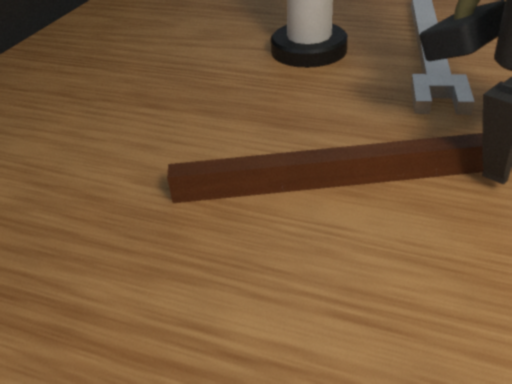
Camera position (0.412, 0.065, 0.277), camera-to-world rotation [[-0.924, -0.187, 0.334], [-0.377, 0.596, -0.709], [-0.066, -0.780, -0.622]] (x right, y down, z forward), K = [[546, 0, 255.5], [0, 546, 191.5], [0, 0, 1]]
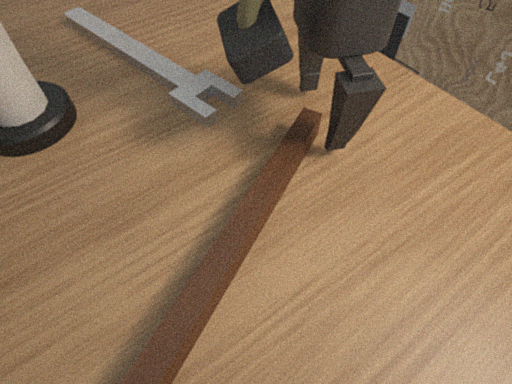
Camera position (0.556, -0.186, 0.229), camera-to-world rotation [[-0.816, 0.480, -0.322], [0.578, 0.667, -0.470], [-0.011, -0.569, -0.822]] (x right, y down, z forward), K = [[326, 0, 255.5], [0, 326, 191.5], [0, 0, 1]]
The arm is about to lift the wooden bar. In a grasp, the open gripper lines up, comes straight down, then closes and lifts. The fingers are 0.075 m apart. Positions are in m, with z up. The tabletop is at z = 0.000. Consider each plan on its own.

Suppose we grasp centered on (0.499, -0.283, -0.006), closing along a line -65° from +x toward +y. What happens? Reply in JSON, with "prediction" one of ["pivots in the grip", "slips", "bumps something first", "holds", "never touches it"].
{"prediction": "bumps something first"}

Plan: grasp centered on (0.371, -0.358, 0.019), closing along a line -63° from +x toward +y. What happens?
The fingers miss it, and close on air.

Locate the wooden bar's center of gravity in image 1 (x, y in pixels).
(337, 167)

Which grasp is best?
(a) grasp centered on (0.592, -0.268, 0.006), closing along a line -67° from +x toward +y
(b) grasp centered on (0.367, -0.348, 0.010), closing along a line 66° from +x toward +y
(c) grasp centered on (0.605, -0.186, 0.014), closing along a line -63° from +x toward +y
(a)

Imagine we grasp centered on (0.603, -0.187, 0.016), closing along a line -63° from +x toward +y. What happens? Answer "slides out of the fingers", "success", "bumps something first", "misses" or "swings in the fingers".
bumps something first
